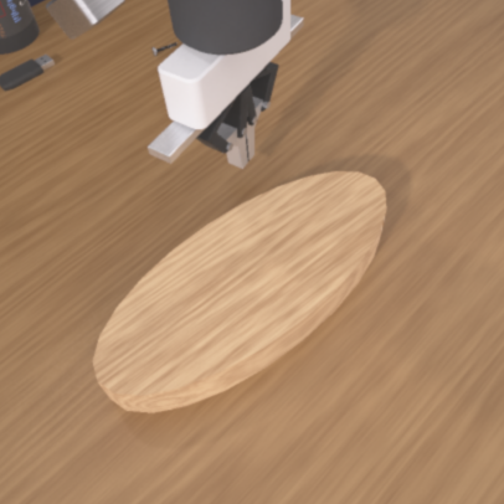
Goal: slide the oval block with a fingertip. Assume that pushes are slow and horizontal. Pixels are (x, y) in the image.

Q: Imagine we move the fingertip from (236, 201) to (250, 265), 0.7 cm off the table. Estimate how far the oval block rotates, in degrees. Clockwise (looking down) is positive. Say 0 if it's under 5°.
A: 0
